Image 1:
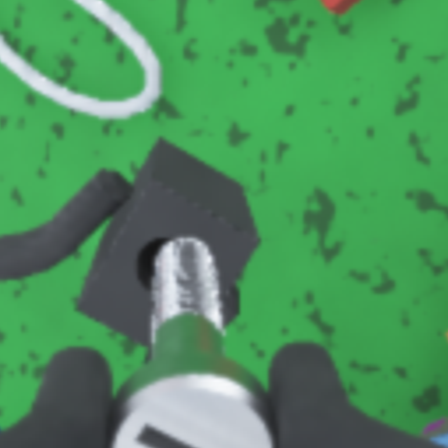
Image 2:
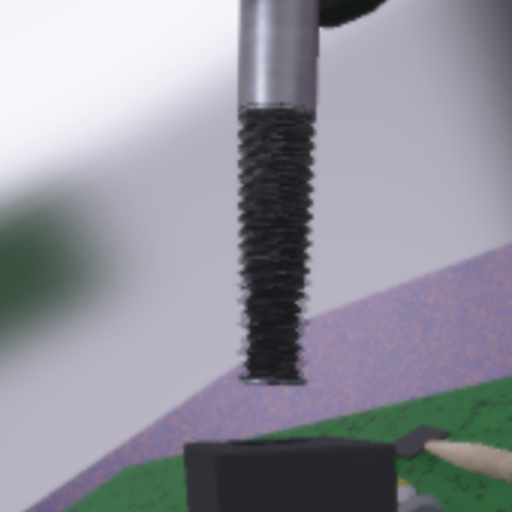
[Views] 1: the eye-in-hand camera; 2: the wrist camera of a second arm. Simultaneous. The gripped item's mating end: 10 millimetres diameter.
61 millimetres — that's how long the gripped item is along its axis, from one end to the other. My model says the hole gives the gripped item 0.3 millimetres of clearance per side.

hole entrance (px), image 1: (166, 267)
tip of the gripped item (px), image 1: (185, 264)
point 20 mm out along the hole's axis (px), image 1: (164, 300)
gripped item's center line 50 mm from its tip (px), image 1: (191, 410)
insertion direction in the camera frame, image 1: [-0.05, -0.30, 0.95]
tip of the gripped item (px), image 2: (272, 383)
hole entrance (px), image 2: (270, 442)
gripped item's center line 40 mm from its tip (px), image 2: (278, 40)
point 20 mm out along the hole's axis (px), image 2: (261, 281)
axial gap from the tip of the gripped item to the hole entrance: 7.6 mm
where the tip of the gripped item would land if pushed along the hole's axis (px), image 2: (275, 440)
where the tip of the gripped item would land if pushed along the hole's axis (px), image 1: (185, 253)
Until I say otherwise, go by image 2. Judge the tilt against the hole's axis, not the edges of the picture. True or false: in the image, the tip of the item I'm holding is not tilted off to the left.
False
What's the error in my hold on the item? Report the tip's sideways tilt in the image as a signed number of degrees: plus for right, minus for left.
-4°
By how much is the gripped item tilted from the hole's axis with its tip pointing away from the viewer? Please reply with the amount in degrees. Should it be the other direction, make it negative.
3
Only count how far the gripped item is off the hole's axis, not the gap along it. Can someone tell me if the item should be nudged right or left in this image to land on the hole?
It should be nudged left.
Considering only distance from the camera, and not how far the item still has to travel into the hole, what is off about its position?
It is too far from the camera
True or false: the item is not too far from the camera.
False
